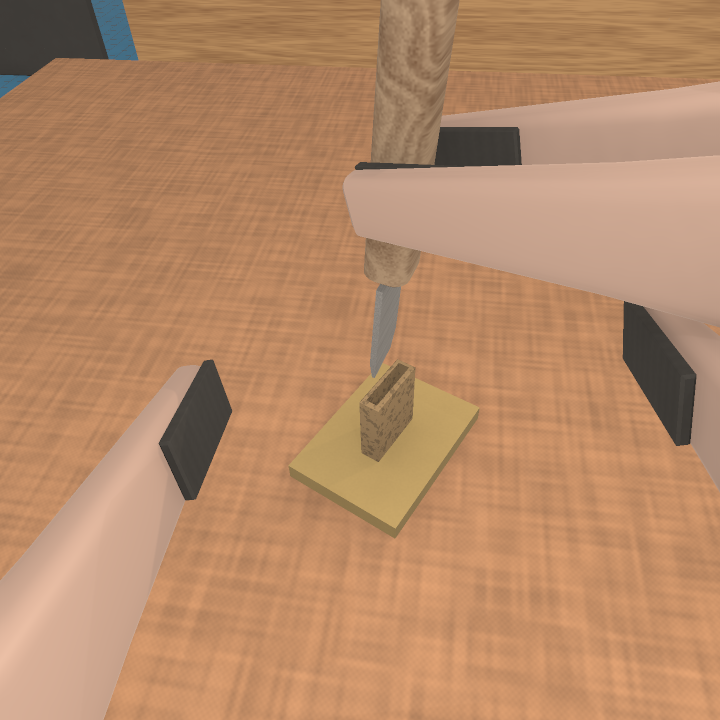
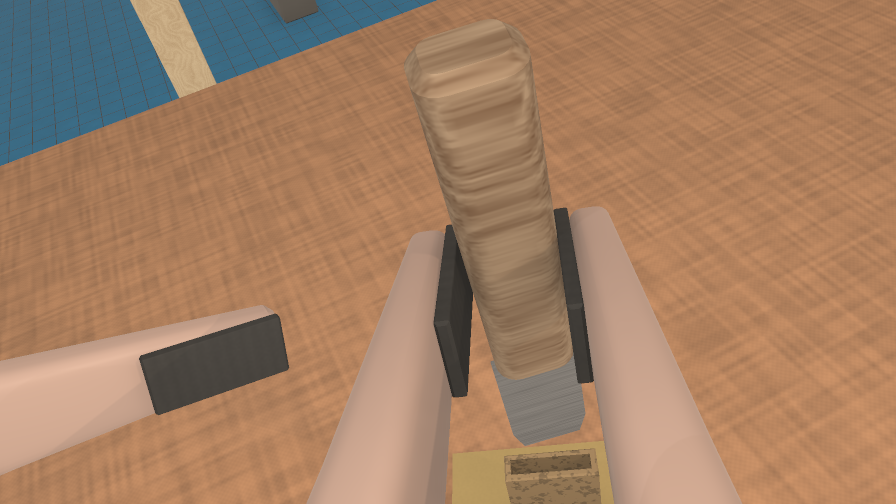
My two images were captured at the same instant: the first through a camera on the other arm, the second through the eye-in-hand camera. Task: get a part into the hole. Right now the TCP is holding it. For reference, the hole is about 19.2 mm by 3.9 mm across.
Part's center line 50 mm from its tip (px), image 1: [395, 233]
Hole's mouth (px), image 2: [550, 464]
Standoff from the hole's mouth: 6.9 mm

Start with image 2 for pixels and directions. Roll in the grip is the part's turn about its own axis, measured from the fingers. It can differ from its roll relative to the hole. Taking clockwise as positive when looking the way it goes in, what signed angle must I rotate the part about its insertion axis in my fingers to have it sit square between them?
11.7°

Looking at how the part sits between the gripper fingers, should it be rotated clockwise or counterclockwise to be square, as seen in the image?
Clockwise

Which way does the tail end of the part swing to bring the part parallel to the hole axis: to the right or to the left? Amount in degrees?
Right, 2.0 deg

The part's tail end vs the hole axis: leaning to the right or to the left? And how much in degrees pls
Left, 2.0 deg
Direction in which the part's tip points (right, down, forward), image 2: [0.21, 0.63, 0.75]
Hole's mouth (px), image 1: [388, 383]
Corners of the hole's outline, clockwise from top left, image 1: [398, 362], [409, 367], [376, 405], [366, 400]
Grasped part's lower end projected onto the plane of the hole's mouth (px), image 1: [381, 377]
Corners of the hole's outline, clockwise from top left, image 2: [510, 460], [589, 453], [591, 468], [511, 474]
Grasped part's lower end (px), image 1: [381, 362]

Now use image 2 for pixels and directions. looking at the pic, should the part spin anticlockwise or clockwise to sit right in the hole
clockwise

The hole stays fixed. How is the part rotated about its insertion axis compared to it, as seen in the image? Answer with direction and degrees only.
counterclockwise 11.7 degrees
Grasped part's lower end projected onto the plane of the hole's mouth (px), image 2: [554, 451]
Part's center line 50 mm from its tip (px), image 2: [524, 317]

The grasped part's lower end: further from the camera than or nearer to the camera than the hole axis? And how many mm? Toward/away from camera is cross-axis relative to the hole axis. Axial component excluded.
Further, 3.3 mm

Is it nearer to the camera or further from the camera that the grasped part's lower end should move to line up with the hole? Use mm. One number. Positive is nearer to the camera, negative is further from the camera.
3.3

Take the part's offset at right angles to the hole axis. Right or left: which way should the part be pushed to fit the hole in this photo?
It should be pushed to the left.

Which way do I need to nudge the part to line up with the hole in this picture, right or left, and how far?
Left, 1.3 mm
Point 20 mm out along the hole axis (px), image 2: [542, 418]
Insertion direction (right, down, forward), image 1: [0.03, 0.70, 0.71]

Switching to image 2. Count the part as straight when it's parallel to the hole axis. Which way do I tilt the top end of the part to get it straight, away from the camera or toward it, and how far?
Away from the camera, 5.8 degrees

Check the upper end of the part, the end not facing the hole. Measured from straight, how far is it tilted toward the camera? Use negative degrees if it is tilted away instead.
5.8°
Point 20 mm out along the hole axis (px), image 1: [388, 337]
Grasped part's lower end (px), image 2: [551, 436]

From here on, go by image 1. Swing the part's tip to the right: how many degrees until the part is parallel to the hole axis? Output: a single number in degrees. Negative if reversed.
4.0

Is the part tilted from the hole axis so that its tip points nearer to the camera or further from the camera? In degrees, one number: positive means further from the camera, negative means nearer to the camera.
4.5

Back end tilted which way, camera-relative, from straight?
Toward the camera.
